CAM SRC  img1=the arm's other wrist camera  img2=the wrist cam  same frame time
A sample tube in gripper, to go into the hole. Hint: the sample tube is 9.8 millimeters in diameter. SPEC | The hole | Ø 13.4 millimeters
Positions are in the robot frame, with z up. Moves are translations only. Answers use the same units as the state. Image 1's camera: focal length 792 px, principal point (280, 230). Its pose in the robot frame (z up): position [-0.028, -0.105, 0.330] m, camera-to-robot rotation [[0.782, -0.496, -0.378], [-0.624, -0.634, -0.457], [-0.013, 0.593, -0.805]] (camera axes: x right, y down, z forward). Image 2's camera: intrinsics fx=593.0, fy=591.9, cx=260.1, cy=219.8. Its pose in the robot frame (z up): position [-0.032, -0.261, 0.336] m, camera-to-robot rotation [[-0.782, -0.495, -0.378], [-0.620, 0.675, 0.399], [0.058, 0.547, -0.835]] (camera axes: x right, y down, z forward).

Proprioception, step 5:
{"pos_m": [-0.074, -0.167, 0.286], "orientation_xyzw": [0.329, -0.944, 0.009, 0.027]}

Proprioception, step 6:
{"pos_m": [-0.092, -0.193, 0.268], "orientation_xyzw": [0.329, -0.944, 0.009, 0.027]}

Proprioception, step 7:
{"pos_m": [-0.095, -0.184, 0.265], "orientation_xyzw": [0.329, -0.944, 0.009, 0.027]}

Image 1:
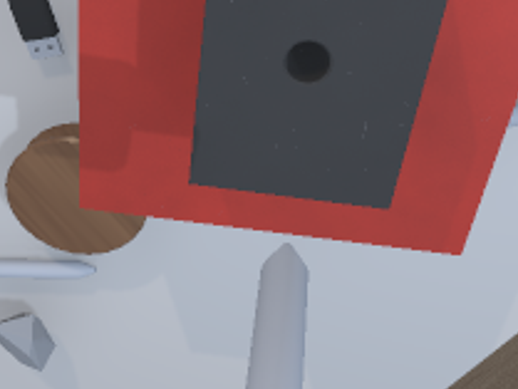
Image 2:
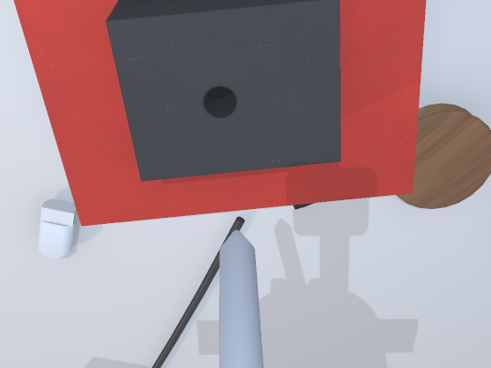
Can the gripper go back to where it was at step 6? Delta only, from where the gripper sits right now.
[0.003, -0.009, 0.003]
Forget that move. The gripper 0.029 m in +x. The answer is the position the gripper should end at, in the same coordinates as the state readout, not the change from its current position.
[-0.066, -0.184, 0.265]
